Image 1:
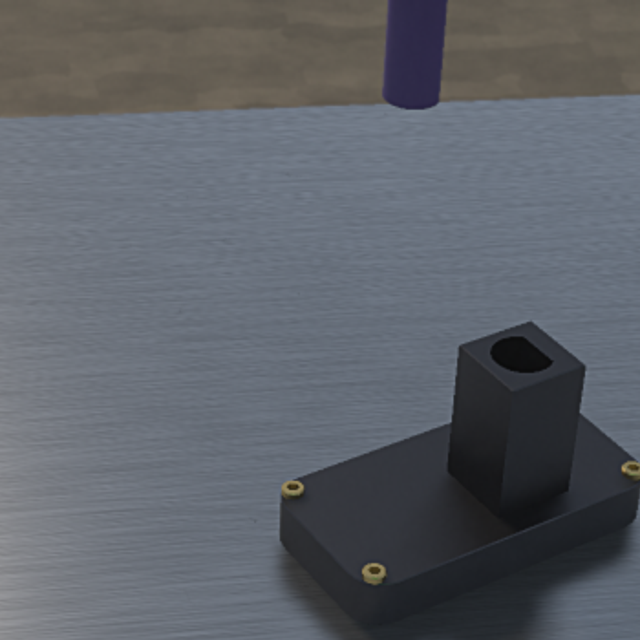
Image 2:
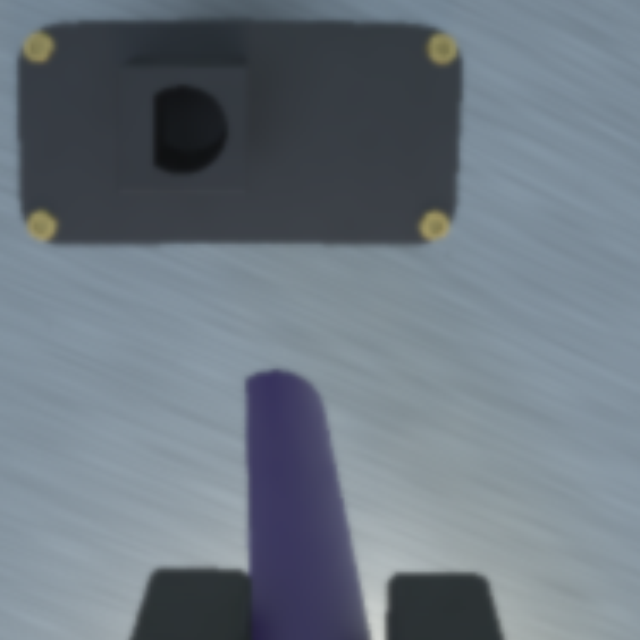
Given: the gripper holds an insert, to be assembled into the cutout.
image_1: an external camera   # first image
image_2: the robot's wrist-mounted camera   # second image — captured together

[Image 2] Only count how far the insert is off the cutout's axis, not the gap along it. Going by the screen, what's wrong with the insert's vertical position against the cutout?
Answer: It's low

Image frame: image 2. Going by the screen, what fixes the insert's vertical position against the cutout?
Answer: Bring it higher

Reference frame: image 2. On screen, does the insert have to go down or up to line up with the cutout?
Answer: Up

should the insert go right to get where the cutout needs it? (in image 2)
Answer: no

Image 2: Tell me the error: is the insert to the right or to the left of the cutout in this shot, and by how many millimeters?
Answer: To the right, 16.2 millimeters
